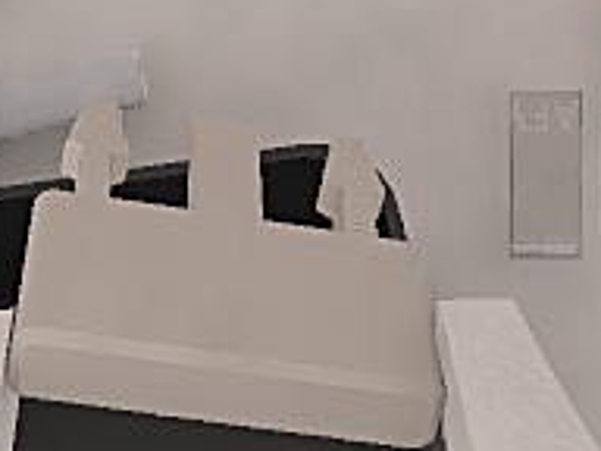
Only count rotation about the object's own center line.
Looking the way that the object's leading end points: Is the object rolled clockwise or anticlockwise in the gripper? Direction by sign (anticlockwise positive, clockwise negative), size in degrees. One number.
-11
